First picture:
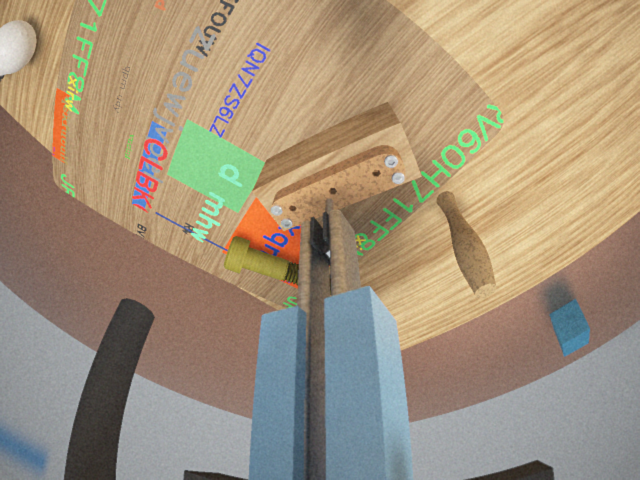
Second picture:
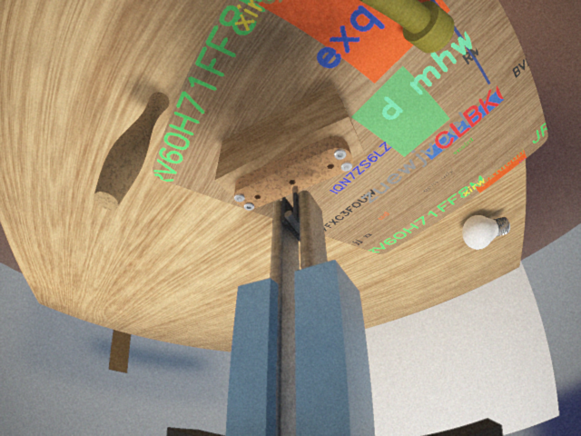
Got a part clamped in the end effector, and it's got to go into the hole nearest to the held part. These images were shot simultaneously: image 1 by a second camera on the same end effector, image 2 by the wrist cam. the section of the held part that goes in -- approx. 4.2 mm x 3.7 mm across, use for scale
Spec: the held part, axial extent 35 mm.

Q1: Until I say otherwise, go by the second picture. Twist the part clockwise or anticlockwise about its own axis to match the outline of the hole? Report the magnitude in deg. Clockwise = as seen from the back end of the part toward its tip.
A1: Hard to tell from this view: somewhere between 23 degrees clockwise and 12 degrees anticlockwise. I'd look again from closer, or from another side.

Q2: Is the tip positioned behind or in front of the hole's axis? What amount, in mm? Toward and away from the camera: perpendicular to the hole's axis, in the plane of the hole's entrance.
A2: in front, 1.7 mm

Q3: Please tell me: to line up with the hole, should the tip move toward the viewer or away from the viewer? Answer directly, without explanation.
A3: away

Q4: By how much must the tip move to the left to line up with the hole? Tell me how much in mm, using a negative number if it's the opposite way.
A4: 1.7

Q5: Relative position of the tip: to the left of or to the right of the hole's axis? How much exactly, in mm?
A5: right, 1.7 mm

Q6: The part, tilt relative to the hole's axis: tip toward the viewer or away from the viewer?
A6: away
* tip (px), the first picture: [329, 200]
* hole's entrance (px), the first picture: [332, 191]
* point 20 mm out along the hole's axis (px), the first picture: [332, 213]
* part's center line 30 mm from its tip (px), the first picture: [328, 247]
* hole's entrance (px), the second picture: [292, 182]
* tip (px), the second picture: [295, 187]
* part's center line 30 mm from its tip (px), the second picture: [299, 224]
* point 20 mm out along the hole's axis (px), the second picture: [294, 208]
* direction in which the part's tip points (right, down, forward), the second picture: [-0.04, -0.68, 0.73]
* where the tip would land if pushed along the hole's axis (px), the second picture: [294, 180]
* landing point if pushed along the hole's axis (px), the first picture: [329, 194]

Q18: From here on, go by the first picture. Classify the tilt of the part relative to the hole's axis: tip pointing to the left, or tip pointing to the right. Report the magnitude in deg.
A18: left, 1 degree

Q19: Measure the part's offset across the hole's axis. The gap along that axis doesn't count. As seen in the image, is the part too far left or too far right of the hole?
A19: Too far left

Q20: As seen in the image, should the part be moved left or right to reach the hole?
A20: Right
